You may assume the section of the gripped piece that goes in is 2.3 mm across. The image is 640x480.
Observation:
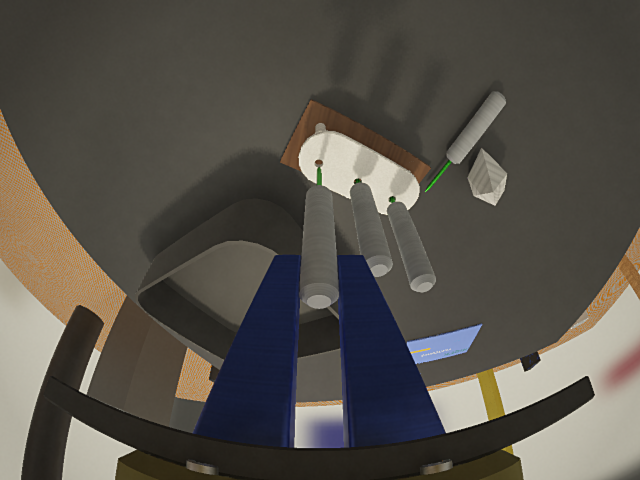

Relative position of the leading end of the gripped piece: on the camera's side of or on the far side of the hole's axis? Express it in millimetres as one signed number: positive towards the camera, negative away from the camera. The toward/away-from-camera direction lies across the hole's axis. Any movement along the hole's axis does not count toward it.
-1.7

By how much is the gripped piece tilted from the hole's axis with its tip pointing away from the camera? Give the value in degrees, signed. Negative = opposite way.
0

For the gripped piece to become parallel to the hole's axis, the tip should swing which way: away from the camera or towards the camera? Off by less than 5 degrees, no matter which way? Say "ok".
ok
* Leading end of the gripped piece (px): [319, 166]
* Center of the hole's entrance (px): [318, 163]
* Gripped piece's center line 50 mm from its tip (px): [319, 237]
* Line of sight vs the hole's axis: 25 degrees
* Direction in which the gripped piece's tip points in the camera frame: [0.00, -0.66, 0.75]
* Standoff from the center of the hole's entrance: 0.2 mm
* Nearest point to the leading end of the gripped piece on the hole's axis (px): [318, 163]
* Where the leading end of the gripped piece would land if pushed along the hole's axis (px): [319, 166]
